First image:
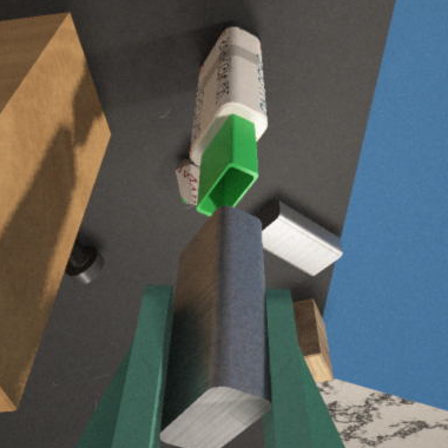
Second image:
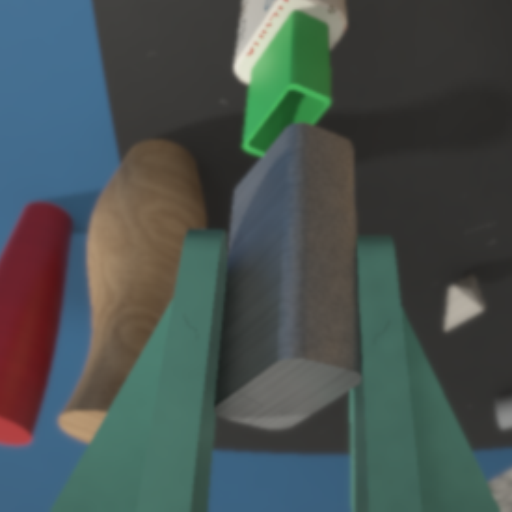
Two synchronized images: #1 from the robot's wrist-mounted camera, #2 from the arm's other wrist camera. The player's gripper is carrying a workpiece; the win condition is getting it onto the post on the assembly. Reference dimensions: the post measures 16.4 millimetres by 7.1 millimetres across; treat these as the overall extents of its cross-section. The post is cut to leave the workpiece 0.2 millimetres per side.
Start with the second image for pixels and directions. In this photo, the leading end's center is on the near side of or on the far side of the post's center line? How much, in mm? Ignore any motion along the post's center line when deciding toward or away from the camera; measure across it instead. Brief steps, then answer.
The second image: leading end at (291, 171), post at (285, 125)
The first image: leading end at (219, 240), post at (226, 192)
Let g be the gap along the axis, d the offset away from the second image's camera, and s the offset to the right in the second image
s ≈ 1.2 mm
In the second image it looks 6.4 mm out along the axis: 0.71 g + 0.7 d - 0.01 s = 6.4
In the first image it looks 9.4 mm out along the axis: 0.69 g - 0.73 d - 0.02 s = 9.4
Solving: g = 11.3 mm, d = -2.3 mm
Final answer: Near side, 2.3 mm
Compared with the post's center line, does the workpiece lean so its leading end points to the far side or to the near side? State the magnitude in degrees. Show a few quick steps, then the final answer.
If it were straight, the workpiece would be seen about 49° from end-on
It's seen about 49° from end-on
Its tail end leans 49 - 49 = 0°
Final answer: 0°
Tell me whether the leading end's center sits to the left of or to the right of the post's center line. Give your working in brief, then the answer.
Leading end at (291, 171), post at (285, 125)
Gap along the axis ≈ 11.3 mm
Pushed straight on, it lands at (293, 114)
Its miss has a component of 7.7 px right
Scale that way ≈ 6.6 px/mm
Offset = 7.7 / 6.6 = 1.2 mm
Final answer: Right
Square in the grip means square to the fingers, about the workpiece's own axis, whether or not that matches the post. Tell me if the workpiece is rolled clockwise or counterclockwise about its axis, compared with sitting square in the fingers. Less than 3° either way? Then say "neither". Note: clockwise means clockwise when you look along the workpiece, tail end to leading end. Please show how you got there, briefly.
Across its leading end, its midline runs from (259, 158) to (322, 183)
Square in the fingers, that would run from (255, 169) to (328, 172)
So it's rolled about 28° clockwise
Final answer: Clockwise
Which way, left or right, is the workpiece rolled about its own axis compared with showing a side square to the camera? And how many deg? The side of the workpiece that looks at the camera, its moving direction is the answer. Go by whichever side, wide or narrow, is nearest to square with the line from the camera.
Right, 28°
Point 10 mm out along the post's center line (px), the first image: (225, 227)
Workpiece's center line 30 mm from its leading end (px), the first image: (214, 391)
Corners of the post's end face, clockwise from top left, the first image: (230, 161), (260, 174), (222, 221), (194, 210)
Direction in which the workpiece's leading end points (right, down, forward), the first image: [0.02, -0.56, 0.83]
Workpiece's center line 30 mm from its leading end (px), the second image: (285, 363)
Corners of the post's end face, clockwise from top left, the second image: (291, 81), (333, 100), (280, 163), (240, 148)
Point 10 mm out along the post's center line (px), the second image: (283, 174)
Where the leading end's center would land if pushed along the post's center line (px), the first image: (220, 200)
